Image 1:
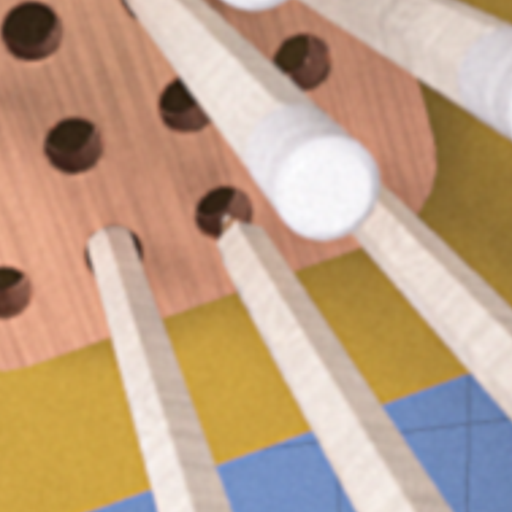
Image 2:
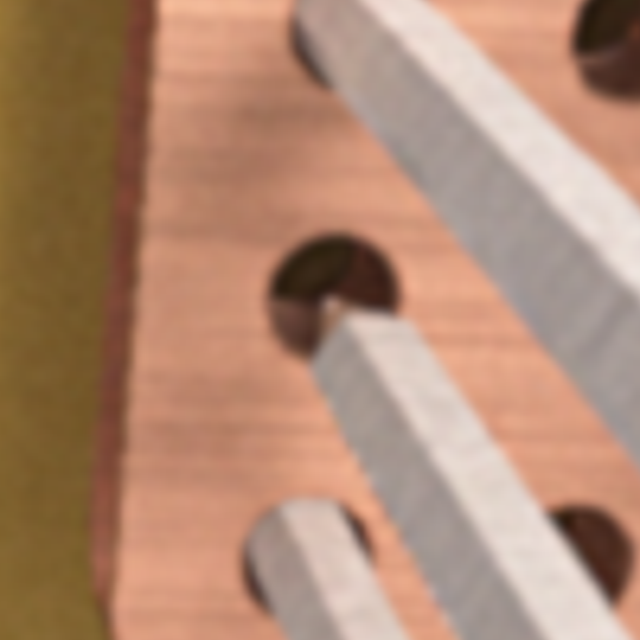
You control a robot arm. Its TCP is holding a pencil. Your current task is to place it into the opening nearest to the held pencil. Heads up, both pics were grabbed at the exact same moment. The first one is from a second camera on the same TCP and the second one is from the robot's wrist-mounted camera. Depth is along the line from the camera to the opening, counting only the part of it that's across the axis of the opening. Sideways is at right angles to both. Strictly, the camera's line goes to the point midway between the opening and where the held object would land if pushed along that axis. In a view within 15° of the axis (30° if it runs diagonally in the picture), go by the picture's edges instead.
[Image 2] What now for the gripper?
It's lined up and straight, so guide it straight in.
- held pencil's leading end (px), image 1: (226, 218)
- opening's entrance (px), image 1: (224, 214)
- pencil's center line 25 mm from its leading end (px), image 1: (256, 269)
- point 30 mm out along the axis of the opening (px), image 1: (260, 275)
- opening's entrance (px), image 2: (333, 300)
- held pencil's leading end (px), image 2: (330, 306)
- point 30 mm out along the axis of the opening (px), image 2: (423, 443)
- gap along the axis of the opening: 1.3 mm
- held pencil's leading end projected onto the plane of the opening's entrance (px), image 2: (327, 301)
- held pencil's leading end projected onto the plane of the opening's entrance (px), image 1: (225, 216)
